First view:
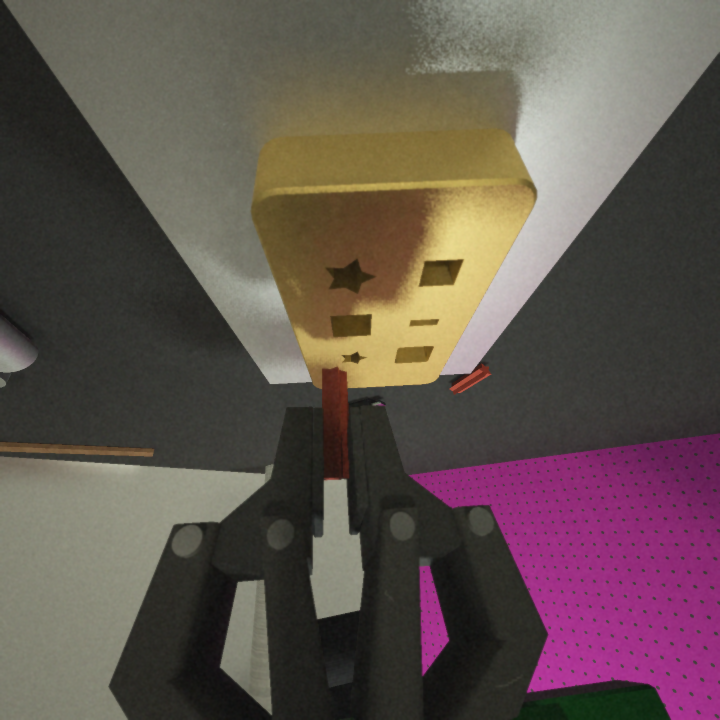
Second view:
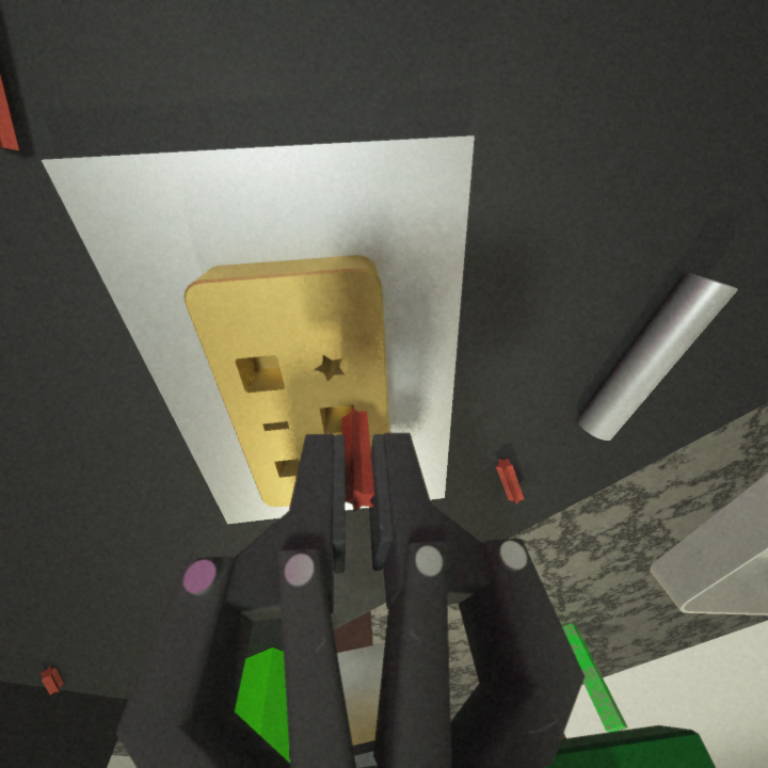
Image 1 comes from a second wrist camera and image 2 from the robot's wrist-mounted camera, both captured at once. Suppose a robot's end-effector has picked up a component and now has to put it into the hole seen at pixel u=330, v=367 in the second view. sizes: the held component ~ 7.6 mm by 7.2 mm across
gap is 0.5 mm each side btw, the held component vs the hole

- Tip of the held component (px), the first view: (333, 371)
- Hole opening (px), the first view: (353, 358)
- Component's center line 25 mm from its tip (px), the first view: (335, 461)
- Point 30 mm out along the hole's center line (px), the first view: (358, 448)
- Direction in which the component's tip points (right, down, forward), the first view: [-0.06, -0.89, 0.45]
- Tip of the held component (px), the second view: (355, 417)
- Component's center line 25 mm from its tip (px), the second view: (359, 485)
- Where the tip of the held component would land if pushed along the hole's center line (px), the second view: (354, 397)
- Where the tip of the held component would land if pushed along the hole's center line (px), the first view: (332, 342)
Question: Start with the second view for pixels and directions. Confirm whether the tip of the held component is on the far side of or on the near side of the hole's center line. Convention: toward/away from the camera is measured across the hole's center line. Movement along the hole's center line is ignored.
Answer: Far side
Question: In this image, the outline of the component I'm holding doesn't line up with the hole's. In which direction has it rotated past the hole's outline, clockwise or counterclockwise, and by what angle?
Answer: Clockwise, 6.7°.
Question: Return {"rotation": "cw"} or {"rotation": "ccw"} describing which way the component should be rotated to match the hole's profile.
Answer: {"rotation": "ccw"}
